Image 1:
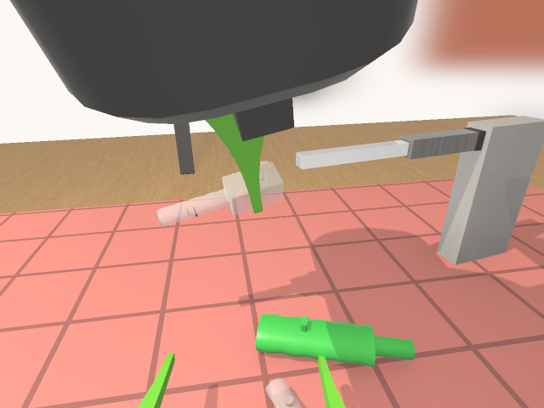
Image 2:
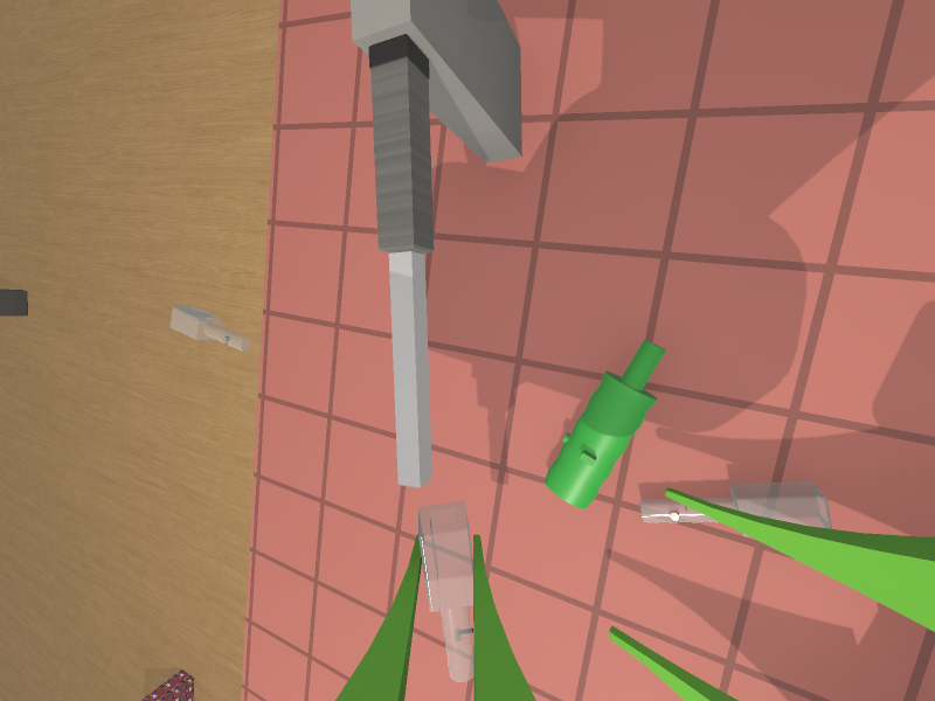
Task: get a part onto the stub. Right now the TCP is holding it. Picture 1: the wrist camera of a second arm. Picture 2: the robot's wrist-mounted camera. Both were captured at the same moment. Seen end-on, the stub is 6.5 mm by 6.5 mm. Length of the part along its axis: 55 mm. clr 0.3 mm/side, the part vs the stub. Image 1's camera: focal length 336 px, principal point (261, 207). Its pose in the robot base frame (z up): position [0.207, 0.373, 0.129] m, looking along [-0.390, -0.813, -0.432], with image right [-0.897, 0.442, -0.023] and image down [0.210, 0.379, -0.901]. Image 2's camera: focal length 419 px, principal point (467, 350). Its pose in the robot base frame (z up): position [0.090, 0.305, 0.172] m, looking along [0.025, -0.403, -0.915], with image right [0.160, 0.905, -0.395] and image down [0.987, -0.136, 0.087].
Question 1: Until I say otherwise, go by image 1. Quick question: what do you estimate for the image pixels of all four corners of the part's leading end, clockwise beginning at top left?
(272, 160), (284, 182), (282, 200), (271, 179)

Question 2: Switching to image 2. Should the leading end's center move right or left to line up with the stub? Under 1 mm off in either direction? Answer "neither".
Left

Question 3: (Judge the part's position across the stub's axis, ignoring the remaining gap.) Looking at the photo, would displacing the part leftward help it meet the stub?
Yes

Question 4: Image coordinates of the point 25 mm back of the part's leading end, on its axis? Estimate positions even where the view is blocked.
(452, 591)

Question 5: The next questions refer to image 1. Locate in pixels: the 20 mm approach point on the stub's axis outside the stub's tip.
(257, 166)

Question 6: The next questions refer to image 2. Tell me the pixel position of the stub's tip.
(415, 482)

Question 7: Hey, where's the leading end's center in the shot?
(442, 517)

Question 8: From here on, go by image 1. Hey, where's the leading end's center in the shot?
(277, 180)

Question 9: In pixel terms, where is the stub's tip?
(298, 160)

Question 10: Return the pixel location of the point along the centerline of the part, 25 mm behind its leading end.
(226, 197)

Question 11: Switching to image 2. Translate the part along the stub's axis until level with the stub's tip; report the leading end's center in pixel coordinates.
(441, 475)

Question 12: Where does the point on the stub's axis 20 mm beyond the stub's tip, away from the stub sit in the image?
(418, 555)

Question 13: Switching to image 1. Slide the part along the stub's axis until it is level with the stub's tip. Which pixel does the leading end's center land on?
(301, 177)

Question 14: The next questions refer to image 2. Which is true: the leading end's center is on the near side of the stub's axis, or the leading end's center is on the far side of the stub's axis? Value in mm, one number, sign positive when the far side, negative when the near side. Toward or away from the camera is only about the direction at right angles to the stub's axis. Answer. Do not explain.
4.0

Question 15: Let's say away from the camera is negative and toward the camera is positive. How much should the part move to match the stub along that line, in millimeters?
+4.0 mm

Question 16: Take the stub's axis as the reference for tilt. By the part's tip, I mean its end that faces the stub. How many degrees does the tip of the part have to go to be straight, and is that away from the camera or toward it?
9°, away from the camera

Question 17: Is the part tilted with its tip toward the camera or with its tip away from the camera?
It's tilted 9° with its tip toward the camera.

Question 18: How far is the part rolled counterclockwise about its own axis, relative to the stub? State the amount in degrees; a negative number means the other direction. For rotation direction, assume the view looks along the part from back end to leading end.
-29

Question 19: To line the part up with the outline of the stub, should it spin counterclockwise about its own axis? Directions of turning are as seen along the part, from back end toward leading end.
Yes

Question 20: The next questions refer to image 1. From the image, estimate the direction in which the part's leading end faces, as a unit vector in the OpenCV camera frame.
[0.93, -0.31, 0.19]

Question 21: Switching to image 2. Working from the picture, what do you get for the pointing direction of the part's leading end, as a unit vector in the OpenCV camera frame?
[-0.10, -0.97, -0.24]
